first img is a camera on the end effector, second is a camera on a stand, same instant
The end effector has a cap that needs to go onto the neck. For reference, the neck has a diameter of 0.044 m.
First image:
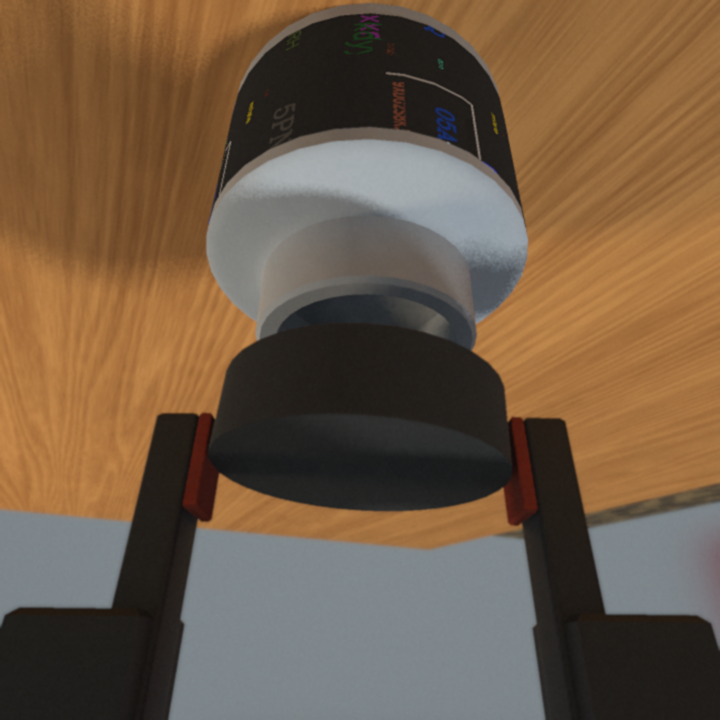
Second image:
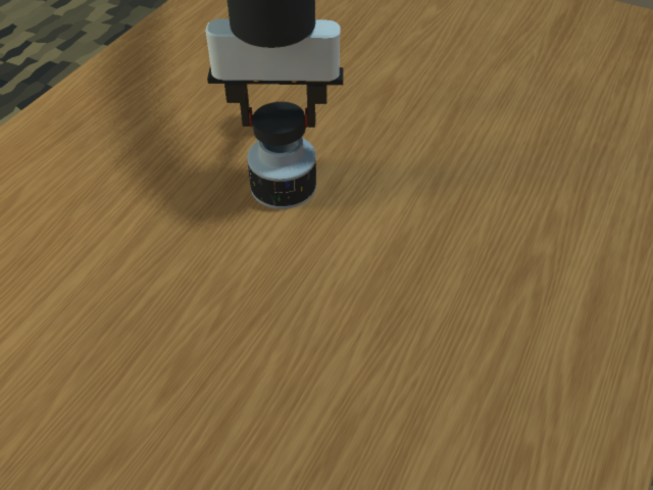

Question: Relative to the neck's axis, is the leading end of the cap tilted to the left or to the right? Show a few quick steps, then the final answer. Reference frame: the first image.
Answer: Leading end at (364, 399)
10 mm back along its center line: (360, 450)
If it were straight, that would be at (363, 451)
The difference has a component of 2.7 px to the left
At about 5.7 px/mm, that's 2.7 / 5.7 = 0.5 mm
Its rear end leans asin(0.5 / 10) = 3° that way, so its leading end points to the right
Answer: Right
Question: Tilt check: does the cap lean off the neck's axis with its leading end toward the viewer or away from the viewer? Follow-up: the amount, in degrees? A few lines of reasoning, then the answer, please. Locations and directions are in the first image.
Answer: Leading end at (364, 399)
10 mm back along its center line: (360, 450)
If it were straight, that would be at (363, 451)
The difference has a component of 0.4 px toward the viewer
At about 1.85 px/mm, that's 0.4 / 1.85 = 0.2 mm
Its rear end leans asin(0.2 / 10) = 1° that way, so its leading end points away from the viewer
Answer: 1 degree away
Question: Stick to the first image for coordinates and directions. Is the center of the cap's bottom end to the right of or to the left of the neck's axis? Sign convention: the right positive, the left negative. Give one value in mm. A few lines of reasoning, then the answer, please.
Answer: Leading end at (364, 399), neck at (365, 347)
Gap along the axis ≈ 12.4 mm
Pushed straight on, it lands at (364, 341)
Its miss has a component of 1.3 px to the left
Scale that way ≈ 5.01 px/mm
Offset = 1.3 / 5.01 = 0.3 mm
Answer: -0.3
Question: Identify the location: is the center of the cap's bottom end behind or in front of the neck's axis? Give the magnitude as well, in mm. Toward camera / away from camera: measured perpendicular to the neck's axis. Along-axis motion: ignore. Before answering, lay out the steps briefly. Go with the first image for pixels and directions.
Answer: The first image: leading end at (364, 399), neck at (365, 347)
The second image: leading end at (279, 129), neck at (280, 140)
Let g be the gap along the axis, d the offset away from the first image's camera, and s the offset to the right in the first image
s ≈ -0.3 mm
In the first image it looks 9.5 mm out along the axis: 0.86 g + 0.5 d = 9.5
In the second image it looks 11.0 mm out along the axis: 0.77 g - 0.64 d - 0.06 s = 11.0
Solving: g = 12.4 mm, d = -2.3 mm
Answer: 2.3 mm in front
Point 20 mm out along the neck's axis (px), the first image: (365, 442)
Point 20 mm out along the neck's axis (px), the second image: (279, 124)
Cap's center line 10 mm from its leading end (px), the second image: (278, 120)
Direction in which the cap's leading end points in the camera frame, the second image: [0.04, 0.68, 0.73]
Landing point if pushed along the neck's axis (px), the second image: (280, 139)
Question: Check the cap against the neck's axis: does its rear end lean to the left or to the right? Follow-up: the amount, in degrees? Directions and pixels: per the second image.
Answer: 3 degrees left
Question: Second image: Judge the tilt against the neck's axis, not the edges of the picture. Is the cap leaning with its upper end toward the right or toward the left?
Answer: Its upper end is leaning toward the left.
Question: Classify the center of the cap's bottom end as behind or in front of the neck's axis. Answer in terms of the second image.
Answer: Behind
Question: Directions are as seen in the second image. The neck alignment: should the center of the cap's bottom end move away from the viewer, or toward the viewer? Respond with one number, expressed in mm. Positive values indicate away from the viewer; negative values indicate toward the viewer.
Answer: -2.3
